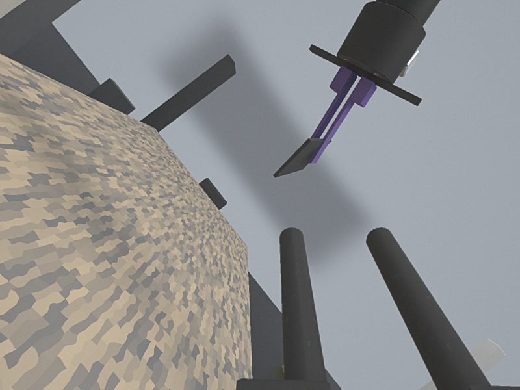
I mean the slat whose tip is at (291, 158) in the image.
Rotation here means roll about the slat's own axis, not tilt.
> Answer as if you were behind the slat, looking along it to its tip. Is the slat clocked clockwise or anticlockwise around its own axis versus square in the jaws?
Anticlockwise

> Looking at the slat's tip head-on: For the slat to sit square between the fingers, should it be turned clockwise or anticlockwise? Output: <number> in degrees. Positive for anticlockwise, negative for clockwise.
14

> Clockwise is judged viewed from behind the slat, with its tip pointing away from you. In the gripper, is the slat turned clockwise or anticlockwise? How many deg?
Anticlockwise, 14°

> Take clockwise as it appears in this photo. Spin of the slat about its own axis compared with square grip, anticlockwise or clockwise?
Clockwise

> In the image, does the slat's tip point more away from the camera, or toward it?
Toward
